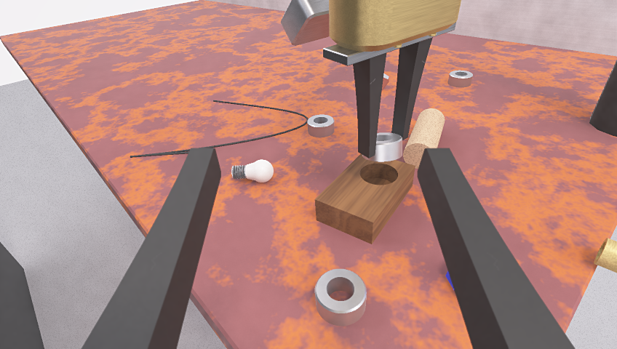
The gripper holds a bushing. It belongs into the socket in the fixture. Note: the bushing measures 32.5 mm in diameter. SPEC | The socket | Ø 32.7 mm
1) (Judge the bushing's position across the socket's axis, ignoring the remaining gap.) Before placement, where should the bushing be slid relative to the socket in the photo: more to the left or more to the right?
It should be slid more to the left.

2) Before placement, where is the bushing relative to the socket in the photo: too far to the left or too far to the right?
It's too far to the right.

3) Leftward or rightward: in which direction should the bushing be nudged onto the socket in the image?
Leftward

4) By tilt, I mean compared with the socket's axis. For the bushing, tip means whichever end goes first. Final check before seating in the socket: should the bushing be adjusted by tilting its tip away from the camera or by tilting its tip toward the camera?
It should be adjusted by tilting its tip 13° away from the camera.

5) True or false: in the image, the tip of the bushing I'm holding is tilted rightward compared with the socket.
True

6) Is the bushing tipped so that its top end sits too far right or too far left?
left

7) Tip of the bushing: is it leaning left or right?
Right.
